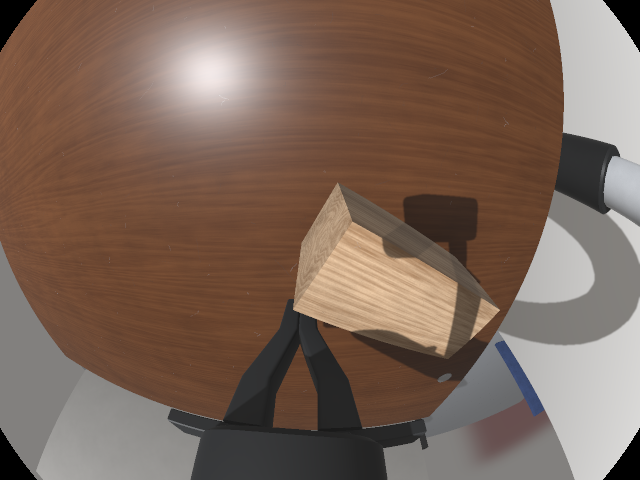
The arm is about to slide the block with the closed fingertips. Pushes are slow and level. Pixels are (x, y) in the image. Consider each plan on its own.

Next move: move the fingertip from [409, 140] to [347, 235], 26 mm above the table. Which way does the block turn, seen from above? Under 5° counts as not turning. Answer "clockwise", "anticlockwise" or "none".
anticlockwise

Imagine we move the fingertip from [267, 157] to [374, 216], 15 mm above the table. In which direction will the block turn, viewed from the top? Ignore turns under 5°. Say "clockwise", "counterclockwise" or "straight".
clockwise

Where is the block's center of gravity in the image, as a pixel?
[400, 276]
